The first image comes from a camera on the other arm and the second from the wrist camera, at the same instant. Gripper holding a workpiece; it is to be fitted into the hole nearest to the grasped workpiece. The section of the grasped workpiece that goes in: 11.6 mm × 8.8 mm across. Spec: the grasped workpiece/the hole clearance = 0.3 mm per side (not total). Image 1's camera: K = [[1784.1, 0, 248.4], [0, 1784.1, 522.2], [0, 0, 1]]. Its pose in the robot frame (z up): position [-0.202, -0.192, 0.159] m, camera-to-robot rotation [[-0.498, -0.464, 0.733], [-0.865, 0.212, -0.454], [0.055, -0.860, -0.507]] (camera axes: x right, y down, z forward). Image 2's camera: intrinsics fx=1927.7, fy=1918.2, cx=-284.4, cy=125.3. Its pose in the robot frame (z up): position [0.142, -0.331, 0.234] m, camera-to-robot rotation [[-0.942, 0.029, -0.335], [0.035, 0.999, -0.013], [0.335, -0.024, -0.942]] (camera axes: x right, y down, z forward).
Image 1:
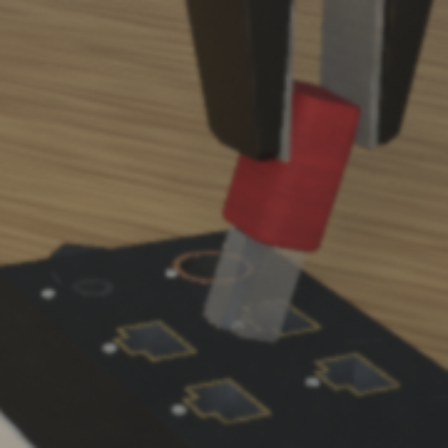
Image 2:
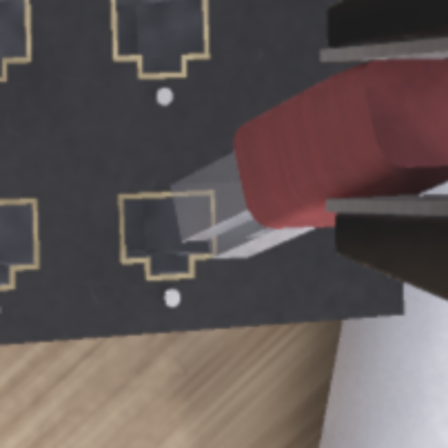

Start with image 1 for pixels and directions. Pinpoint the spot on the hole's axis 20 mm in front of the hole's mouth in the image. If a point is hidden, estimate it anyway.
(234, 282)

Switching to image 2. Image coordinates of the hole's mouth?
(168, 226)

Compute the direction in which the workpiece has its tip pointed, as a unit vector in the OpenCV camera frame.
[-0.31, 0.30, 0.90]

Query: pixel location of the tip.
(219, 211)

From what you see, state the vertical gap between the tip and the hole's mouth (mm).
12

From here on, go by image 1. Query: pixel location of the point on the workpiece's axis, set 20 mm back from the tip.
(278, 203)

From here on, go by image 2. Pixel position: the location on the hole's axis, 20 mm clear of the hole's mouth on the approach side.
(268, 231)

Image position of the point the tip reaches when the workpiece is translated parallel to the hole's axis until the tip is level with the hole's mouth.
(160, 209)

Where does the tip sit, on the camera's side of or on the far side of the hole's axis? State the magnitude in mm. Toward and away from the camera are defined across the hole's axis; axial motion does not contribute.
1 mm to the camera's side

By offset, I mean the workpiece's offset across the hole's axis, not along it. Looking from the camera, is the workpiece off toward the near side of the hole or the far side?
Near side

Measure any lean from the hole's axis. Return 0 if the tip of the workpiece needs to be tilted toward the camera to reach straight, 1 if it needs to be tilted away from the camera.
0

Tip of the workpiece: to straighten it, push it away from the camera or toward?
Toward

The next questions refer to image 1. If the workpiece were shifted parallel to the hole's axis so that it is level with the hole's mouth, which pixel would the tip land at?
(236, 396)

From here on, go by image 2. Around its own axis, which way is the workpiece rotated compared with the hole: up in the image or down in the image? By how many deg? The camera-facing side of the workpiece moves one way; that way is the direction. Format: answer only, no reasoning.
0 degrees

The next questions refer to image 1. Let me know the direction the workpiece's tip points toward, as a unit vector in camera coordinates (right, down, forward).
[-0.29, 0.89, 0.36]

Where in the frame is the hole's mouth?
(227, 401)

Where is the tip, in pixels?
(240, 326)

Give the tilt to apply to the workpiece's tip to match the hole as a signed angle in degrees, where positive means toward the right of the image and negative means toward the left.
+14°
